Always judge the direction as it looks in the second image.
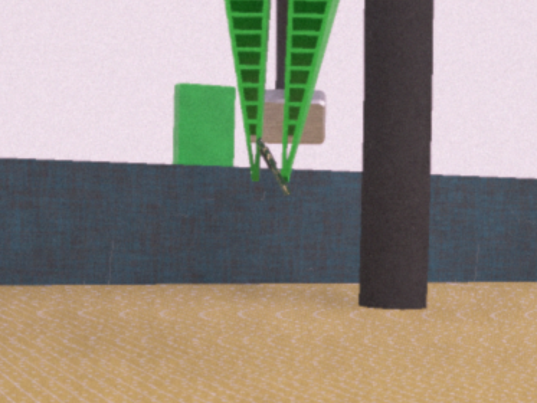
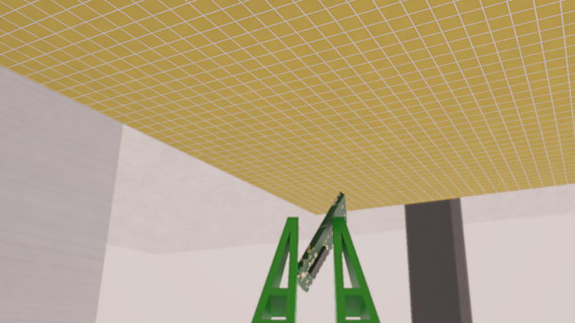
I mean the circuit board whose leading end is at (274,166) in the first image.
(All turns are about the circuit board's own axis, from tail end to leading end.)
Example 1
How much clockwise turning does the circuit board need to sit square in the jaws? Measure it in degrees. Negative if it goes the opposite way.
-30

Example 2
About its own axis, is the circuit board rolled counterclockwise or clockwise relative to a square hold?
Clockwise
